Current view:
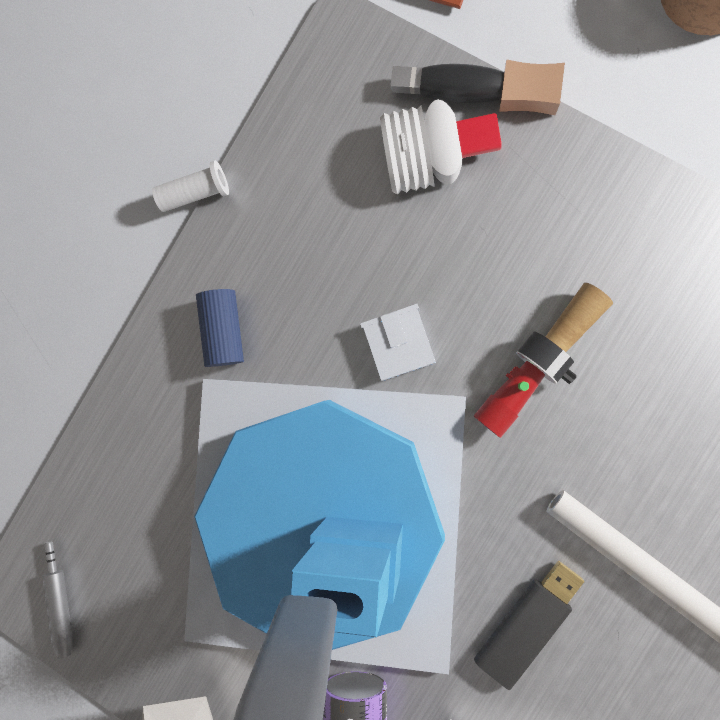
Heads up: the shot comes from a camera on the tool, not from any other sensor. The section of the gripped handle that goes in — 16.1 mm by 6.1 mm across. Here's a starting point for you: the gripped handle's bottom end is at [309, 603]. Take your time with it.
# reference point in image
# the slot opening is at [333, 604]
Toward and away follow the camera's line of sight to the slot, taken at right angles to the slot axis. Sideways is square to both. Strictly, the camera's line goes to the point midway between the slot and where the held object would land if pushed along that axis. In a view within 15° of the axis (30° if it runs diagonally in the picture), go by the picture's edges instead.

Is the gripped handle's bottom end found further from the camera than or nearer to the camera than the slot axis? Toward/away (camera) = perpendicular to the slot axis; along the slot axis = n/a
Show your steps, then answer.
Leading end at [309, 603], slot at [333, 604]
Gap along the axis ≈ 11.5 mm
Pushed straight in, it lands at [317, 590]
Its miss has a component of 3.3 px nearer to the camera
Scale that way ≈ 3.32 px/mm
Offset = 3.3 / 3.32 = 1.0 mm
Final answer: nearer
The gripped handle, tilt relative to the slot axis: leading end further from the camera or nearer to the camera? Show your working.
If it were straight, the gripped handle would be seen about 22° from end-on
It's seen about 19° from end-on
Its tail end leans 22 - 19 = 3° nearer to the camera, so its leading end points further from the camera
Final answer: further
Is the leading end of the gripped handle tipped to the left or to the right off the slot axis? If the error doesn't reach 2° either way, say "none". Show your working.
Leading end at [309, 603]
50 mm back along its center line: [287, 686]
If it were straight, that would be at [257, 685]
The difference has a component of 25.6 px to the right
At about 4.96 px/mm, that's 25.6 / 4.96 = 5.2 mm
Its tail end leans asin(5.2 / 50) = 6° that way, so its leading end points to the left
Final answer: left
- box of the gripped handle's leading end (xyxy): [292, 595, 326, 610]
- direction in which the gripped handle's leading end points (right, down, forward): [0.01, 0.04, 1.00]
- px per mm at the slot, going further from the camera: 3.3
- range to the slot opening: 20.6 cm
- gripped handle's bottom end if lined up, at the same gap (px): [326, 618]
